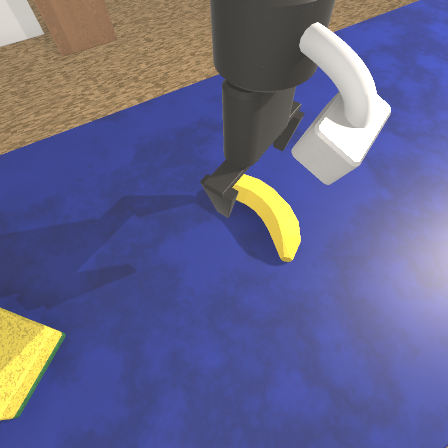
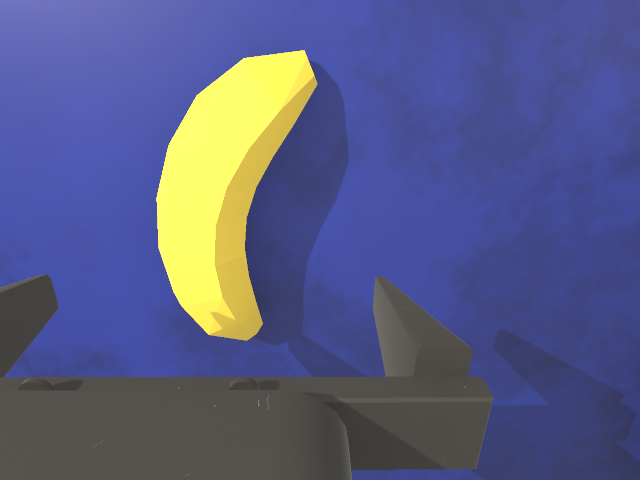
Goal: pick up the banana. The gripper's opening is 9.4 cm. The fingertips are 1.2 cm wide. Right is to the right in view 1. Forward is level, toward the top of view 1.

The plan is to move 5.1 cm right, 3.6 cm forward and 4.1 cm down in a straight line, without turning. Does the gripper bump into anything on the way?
Yes.
